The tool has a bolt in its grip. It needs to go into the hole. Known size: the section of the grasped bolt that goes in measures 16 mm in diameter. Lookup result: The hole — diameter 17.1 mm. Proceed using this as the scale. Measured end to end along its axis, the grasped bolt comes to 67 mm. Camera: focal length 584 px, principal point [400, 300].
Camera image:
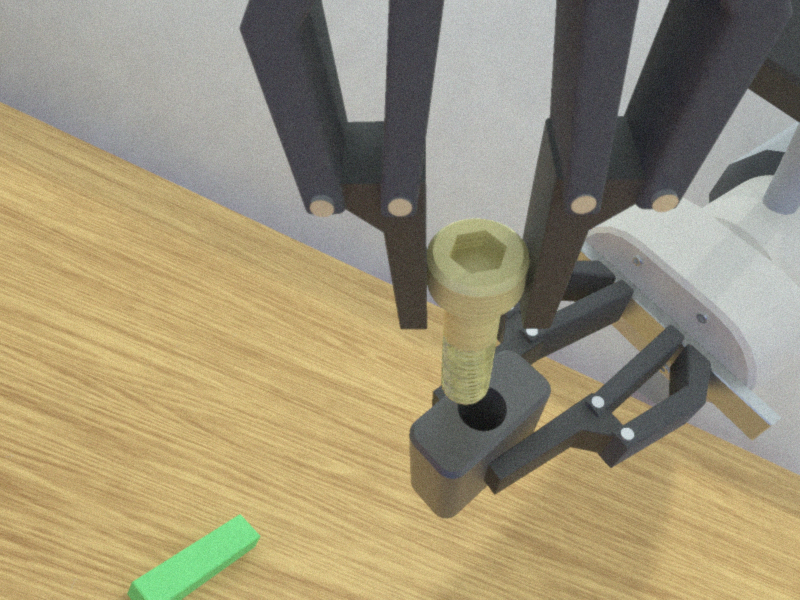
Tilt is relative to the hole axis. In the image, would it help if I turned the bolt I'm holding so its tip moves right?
No
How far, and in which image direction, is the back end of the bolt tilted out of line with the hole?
1.5° to the left
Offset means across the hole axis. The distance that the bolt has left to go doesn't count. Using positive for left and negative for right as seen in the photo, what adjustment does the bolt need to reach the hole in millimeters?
-7.2 mm
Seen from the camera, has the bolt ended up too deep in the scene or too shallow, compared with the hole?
Too deep
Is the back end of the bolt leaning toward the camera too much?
No
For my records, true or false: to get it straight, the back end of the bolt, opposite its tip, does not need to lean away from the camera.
True
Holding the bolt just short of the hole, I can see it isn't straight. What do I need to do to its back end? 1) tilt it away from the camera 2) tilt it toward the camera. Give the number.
2
